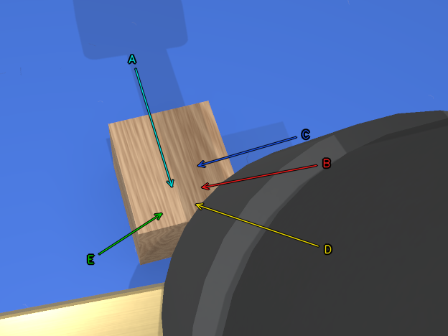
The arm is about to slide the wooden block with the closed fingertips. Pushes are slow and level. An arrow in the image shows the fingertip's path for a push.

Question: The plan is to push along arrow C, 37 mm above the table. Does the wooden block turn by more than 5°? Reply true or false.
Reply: false
